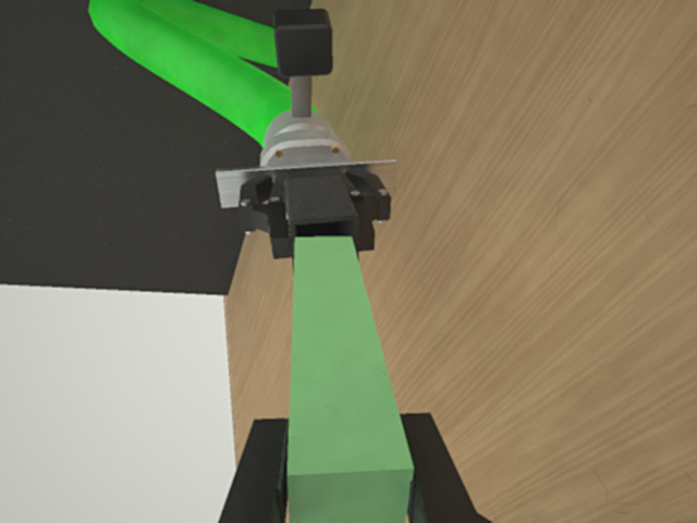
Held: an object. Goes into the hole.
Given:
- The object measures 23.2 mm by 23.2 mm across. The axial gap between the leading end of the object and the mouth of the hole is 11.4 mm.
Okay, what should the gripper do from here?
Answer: Swing the object's rear end 3.0° to the right and 5.1° further from the camera, pivoting on its leading end. Turn it 3.1° anticlockwise, as seen from its rear end. Move the object 2.3 mm to the right. Then guide it straight in.
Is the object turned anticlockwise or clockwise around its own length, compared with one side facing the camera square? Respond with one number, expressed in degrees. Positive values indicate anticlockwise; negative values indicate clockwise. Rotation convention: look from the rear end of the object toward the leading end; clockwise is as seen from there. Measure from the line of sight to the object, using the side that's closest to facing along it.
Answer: -5.9
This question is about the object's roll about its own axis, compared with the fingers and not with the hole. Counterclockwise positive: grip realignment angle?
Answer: +2.7°
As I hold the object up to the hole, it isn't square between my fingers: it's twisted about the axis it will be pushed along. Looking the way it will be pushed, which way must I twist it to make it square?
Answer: Counterclockwise
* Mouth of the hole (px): (325, 248)
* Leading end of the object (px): (323, 262)
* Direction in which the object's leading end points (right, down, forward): [-0.08, -0.44, 0.89]
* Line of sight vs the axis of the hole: 30.7°
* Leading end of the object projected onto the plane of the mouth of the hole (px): (320, 248)
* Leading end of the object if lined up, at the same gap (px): (328, 261)
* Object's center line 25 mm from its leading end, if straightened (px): (331, 297)
